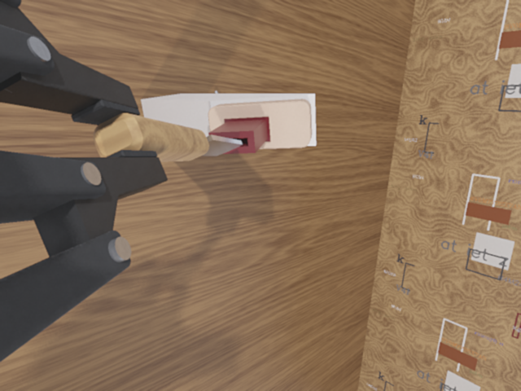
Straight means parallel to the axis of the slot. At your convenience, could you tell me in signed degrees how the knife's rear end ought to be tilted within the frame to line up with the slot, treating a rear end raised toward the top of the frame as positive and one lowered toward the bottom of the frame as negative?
-15°
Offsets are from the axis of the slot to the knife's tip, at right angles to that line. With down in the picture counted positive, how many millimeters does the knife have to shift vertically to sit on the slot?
-2.5 mm
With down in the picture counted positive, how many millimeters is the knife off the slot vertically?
2.5 mm
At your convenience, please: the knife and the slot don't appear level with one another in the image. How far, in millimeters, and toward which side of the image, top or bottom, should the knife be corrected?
Toward the top, 2.5 mm
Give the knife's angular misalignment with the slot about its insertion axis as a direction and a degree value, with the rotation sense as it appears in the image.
anticlockwise 21 deg
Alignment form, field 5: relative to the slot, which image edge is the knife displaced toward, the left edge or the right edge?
Right edge
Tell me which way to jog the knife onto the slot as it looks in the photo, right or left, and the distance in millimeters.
Left, 1.3 millimeters
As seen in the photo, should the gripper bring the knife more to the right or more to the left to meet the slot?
It should bring it more to the left.
